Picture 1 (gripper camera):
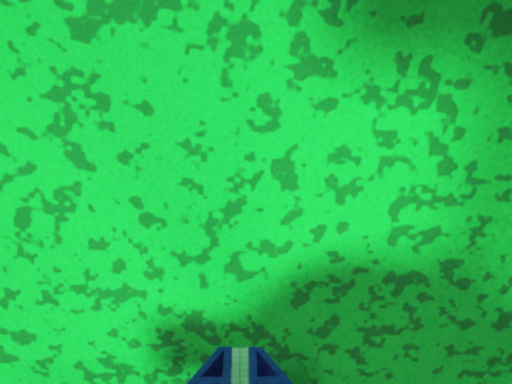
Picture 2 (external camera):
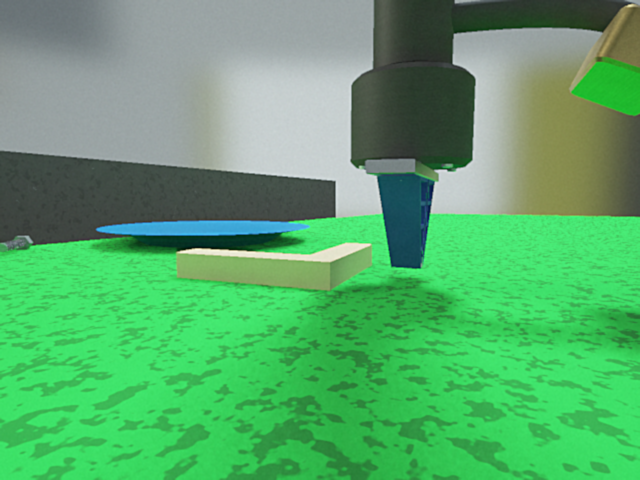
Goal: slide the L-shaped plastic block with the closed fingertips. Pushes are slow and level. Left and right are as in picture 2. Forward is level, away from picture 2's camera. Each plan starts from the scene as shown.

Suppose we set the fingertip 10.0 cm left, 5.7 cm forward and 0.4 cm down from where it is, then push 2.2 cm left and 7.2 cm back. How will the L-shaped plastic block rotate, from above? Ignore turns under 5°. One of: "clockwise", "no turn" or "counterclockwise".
counterclockwise

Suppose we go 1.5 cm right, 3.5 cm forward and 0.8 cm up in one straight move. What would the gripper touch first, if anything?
Nothing

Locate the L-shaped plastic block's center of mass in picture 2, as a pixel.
(295, 264)

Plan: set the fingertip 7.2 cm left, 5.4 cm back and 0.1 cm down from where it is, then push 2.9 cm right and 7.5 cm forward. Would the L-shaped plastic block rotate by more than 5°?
Yes.

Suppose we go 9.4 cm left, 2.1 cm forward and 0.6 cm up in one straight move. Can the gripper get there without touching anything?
No.

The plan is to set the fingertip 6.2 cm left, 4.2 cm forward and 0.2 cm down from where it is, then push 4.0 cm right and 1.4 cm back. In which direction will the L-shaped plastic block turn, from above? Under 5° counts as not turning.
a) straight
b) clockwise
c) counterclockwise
b

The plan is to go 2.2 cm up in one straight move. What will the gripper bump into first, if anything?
Nothing

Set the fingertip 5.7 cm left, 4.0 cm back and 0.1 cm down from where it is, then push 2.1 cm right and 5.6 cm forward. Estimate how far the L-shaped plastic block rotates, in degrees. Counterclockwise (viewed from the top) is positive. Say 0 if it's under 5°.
29

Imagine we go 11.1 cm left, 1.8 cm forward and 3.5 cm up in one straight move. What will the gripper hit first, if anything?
Nothing

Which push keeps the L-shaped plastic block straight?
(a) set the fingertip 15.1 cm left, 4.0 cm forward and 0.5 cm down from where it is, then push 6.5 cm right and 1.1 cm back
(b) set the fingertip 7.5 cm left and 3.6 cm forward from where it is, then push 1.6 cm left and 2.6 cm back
(a)

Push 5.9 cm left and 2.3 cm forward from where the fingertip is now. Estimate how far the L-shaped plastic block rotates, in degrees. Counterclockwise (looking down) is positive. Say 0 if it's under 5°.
0

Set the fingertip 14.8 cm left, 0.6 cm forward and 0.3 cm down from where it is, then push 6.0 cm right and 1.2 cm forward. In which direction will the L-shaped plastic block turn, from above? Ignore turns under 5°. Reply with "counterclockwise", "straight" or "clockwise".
clockwise

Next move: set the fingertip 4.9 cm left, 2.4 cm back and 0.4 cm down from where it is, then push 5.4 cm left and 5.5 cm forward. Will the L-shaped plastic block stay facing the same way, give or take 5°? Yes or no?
No

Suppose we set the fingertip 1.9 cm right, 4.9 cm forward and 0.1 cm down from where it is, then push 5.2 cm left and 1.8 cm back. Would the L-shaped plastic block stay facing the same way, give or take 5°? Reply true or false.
true

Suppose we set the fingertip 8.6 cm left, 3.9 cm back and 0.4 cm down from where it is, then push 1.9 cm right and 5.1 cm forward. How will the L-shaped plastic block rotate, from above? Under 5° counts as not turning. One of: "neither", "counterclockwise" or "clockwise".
neither
